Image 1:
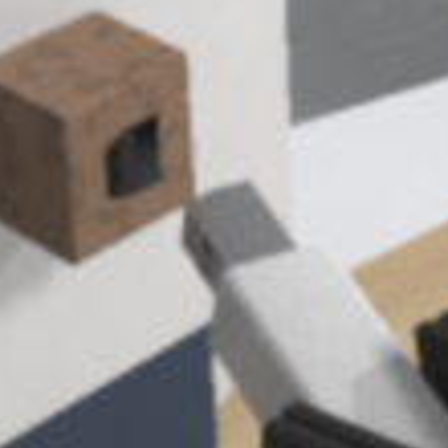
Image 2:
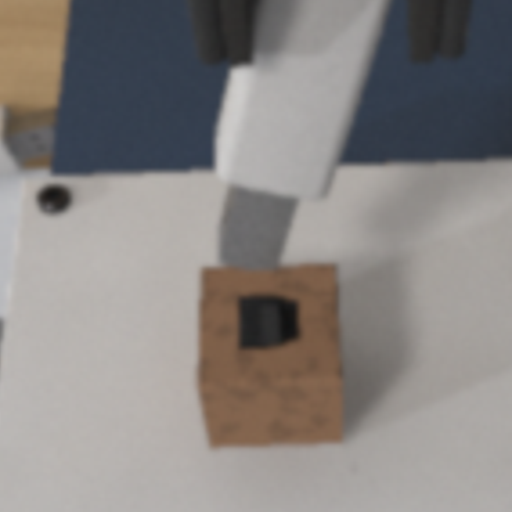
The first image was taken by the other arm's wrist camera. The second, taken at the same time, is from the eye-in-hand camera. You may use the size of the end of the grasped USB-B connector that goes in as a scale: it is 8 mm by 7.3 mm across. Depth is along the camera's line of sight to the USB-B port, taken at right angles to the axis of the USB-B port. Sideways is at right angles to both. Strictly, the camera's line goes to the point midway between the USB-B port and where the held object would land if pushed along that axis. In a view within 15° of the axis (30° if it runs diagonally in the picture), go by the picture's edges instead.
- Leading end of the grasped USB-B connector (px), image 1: [213, 214]
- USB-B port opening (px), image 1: [133, 160]
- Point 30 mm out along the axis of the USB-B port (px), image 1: [341, 273]
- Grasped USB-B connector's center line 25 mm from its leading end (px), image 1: [329, 386]
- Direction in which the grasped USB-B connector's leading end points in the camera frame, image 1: [-0.39, -0.55, 0.74]
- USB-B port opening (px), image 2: [268, 321]
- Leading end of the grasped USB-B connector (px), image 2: [247, 250]
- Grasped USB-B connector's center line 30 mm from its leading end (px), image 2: [312, 18]
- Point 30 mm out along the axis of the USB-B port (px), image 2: [251, 148]
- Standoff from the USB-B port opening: 10.0 mm
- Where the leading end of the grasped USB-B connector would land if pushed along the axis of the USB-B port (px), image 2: [253, 302]
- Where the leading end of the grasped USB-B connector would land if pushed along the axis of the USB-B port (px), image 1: [148, 178]

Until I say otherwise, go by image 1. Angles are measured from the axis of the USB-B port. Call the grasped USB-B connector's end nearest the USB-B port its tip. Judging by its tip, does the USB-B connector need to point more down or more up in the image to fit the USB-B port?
down

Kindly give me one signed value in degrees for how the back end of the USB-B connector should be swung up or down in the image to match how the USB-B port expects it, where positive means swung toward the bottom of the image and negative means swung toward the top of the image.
-21°

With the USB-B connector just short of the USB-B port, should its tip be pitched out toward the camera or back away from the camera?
Out toward the camera

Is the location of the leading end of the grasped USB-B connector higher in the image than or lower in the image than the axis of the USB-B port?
Lower

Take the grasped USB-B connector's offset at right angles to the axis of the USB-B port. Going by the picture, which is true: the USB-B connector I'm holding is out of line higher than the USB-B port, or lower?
lower

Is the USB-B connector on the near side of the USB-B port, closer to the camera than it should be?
No

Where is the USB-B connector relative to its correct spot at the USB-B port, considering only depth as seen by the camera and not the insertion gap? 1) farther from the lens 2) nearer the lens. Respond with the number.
1

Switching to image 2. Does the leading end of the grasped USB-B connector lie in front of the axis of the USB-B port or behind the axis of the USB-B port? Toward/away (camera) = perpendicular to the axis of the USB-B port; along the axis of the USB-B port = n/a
Behind
